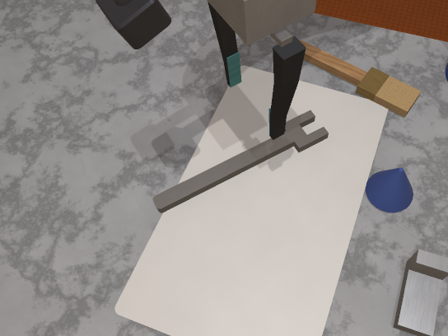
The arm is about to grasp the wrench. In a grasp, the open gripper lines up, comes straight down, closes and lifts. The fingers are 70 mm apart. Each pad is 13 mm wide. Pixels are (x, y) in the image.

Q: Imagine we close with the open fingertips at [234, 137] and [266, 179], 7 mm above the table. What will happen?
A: It's held firmly, and lifts cleanly.
